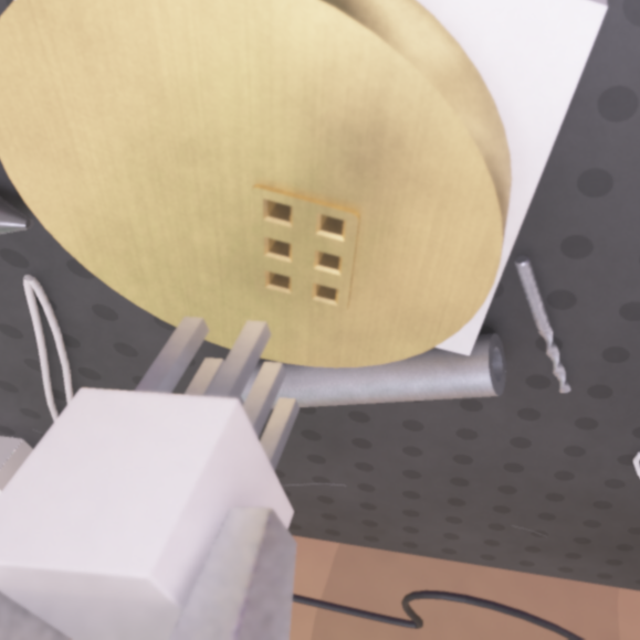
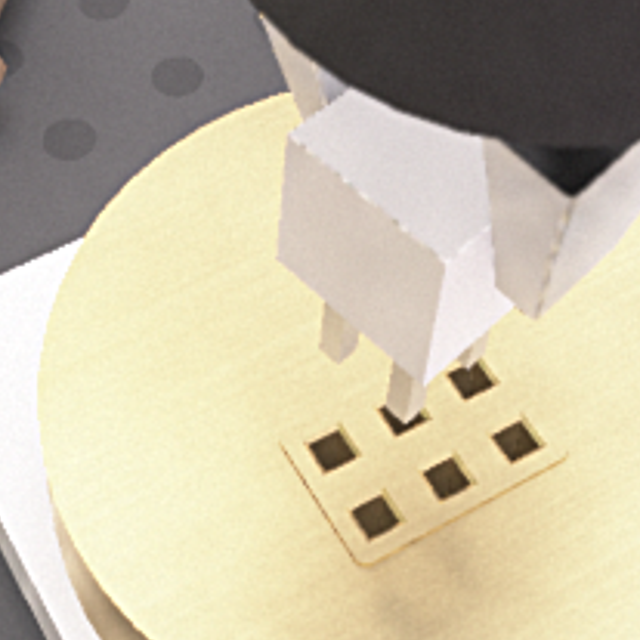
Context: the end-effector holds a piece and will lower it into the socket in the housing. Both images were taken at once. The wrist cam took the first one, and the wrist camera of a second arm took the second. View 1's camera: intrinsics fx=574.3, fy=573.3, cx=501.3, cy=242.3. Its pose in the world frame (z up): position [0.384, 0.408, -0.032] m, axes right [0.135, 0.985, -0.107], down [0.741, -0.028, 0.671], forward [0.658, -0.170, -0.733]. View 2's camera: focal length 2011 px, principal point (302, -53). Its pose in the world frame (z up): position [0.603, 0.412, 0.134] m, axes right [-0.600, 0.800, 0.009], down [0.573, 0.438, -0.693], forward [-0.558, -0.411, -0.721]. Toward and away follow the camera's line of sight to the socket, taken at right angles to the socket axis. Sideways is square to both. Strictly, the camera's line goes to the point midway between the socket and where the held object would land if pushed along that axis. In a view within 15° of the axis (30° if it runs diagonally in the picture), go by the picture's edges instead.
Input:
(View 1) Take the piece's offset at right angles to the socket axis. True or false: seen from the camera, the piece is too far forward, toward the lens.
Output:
False

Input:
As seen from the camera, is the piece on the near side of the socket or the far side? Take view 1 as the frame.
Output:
far

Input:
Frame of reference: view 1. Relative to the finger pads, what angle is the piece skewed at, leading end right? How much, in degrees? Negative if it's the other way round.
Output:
4

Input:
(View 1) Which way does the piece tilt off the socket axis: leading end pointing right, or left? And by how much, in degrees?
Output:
0°

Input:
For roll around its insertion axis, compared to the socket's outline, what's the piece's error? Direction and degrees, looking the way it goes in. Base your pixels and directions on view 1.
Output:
Counterclockwise 15°

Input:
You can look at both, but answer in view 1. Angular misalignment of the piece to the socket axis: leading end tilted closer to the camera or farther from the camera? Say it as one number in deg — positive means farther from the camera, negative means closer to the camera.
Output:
3

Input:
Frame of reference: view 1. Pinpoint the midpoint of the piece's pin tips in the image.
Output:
(246, 366)

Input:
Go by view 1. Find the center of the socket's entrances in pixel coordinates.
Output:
(303, 256)

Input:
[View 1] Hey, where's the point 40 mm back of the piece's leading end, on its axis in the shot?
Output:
(132, 585)

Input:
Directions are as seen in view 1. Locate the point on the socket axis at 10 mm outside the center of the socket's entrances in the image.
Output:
(287, 286)

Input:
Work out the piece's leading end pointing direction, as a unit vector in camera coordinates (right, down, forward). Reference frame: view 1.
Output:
[0.08, -0.64, 0.76]

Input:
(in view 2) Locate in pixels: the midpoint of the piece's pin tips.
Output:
(432, 324)

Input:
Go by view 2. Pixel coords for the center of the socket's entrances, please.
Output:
(424, 443)

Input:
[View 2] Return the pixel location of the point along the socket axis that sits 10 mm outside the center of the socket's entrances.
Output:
(427, 406)

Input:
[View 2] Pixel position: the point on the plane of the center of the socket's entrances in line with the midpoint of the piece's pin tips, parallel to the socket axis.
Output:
(420, 445)

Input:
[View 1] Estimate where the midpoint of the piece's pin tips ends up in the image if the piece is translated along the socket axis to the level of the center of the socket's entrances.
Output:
(302, 258)
